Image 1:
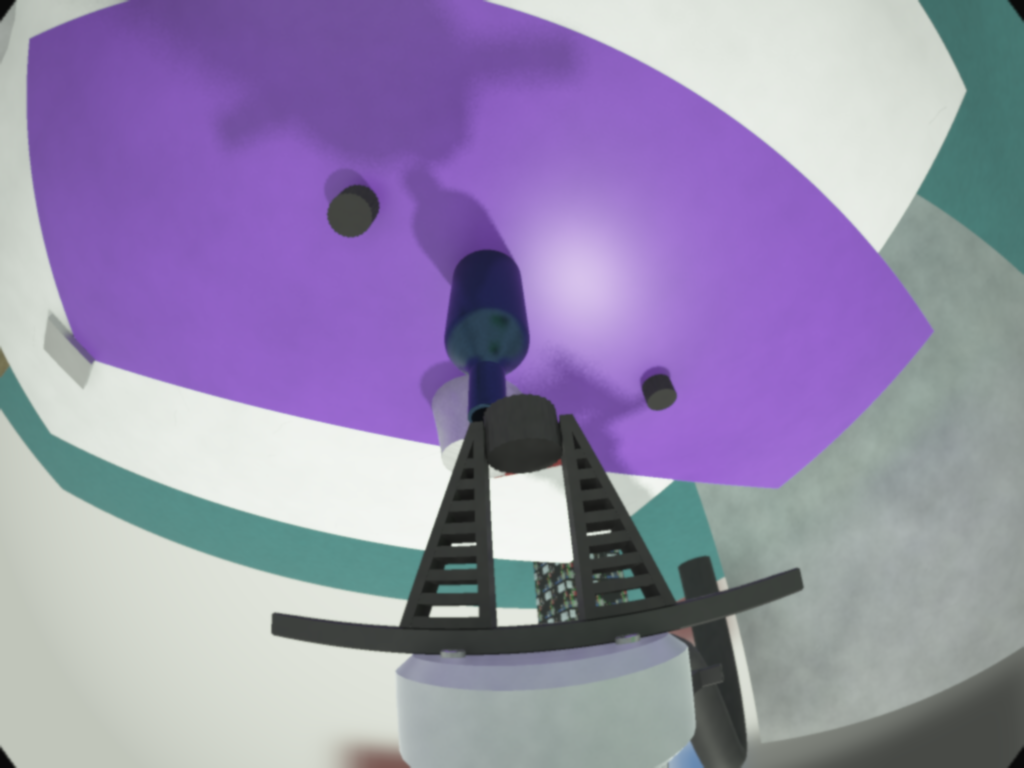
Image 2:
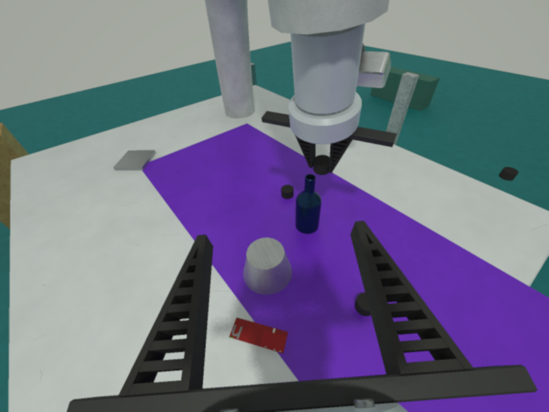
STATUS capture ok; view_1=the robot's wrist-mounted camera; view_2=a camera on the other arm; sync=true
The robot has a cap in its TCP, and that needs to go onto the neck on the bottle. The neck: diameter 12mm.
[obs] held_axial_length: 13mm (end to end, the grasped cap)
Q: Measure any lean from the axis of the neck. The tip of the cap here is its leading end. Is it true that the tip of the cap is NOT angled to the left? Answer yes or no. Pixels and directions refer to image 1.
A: no
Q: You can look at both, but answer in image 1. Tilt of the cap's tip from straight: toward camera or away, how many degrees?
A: Toward, 7°
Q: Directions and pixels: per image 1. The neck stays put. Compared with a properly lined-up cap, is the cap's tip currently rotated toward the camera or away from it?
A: The tip is rotated 7° toward the camera.
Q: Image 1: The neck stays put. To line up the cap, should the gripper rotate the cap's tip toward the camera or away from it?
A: Rotate the tip 7° away from the camera.
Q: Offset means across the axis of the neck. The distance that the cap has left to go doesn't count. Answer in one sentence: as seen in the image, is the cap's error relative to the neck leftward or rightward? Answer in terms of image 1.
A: Its error is rightward.
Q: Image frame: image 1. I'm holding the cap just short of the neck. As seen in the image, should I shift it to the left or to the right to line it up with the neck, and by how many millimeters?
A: To the left, 9 mm
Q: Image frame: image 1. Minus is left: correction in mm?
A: -9 mm
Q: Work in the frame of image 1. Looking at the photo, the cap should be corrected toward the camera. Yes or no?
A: No
